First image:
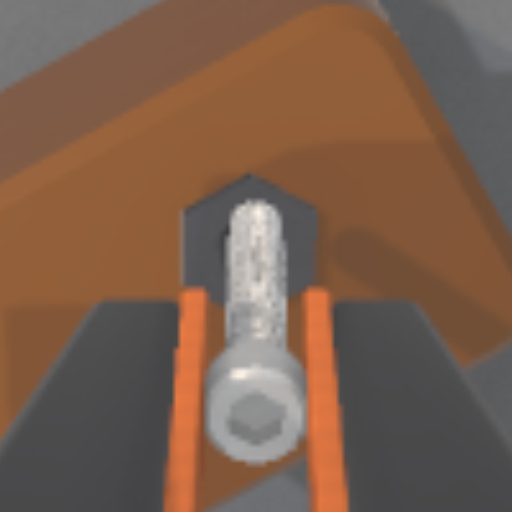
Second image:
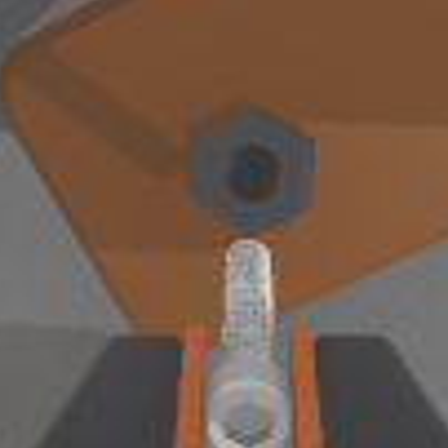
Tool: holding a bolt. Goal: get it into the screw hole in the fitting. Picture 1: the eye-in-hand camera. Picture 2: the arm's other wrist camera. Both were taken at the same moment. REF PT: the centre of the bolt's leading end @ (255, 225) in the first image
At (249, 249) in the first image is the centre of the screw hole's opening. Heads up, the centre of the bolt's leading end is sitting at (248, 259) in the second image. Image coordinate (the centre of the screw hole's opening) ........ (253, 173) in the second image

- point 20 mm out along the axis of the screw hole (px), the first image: (278, 374)
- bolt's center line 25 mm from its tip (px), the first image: (255, 392)
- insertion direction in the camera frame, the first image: [-0.10, -0.25, 0.96]
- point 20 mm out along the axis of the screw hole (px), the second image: (228, 260)
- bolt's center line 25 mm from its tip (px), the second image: (248, 402)
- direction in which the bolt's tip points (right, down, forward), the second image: [0.00, -0.25, 0.97]
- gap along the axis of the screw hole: 7.1 mm
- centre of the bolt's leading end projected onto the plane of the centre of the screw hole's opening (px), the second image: (256, 229)
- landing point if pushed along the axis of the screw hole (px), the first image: (247, 187)

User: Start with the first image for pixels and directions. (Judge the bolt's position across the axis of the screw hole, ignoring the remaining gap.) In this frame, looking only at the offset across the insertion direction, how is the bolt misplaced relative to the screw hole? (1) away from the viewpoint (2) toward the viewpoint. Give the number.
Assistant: 2

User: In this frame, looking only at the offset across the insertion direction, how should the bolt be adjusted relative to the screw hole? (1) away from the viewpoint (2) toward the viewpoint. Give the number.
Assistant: 1

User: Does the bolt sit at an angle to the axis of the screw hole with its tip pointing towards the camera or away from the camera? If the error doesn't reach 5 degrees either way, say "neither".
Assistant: neither

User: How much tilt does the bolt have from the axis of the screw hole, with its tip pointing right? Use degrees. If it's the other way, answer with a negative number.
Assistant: 5.4

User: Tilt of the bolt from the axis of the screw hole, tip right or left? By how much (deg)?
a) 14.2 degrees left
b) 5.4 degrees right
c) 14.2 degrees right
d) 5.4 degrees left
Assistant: b
